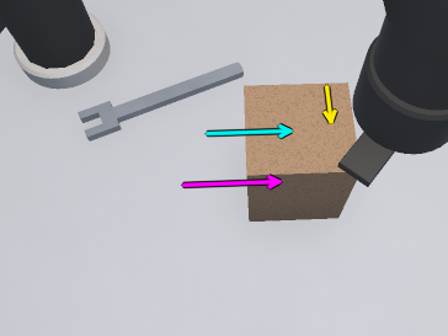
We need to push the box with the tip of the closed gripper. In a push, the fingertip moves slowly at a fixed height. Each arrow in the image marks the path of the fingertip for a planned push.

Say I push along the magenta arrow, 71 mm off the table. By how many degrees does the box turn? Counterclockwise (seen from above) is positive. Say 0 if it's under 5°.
24
